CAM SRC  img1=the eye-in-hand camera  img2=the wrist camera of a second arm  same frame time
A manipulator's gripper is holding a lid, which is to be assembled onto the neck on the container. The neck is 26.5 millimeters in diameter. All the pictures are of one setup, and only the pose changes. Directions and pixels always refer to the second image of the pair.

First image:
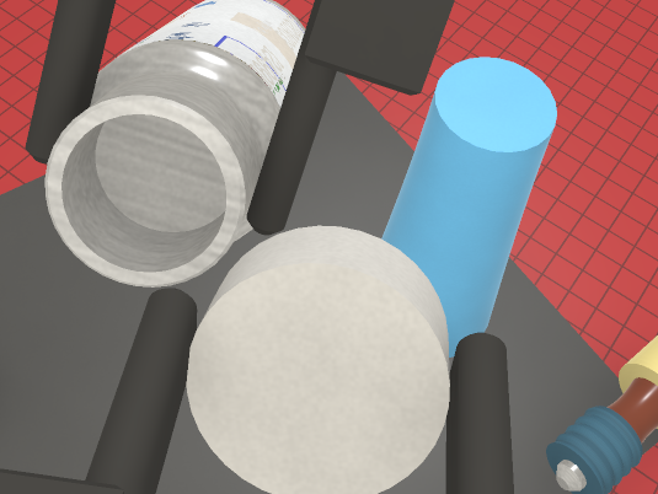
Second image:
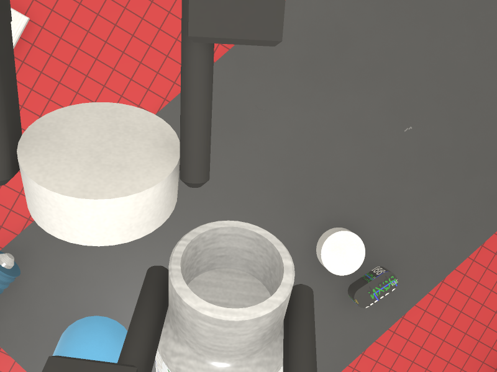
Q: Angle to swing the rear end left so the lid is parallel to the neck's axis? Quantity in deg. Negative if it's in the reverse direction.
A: 2
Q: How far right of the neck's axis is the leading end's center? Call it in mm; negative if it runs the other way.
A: -26

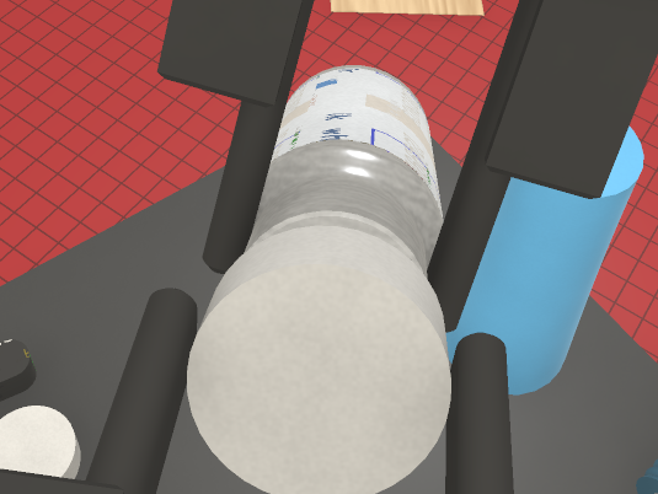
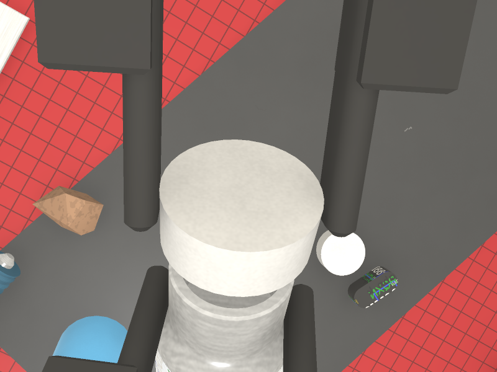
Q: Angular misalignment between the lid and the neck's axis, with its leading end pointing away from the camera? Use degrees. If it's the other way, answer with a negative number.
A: 0
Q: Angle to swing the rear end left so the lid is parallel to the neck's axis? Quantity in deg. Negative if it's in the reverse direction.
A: 0
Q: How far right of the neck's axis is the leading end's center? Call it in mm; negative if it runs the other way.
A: 0
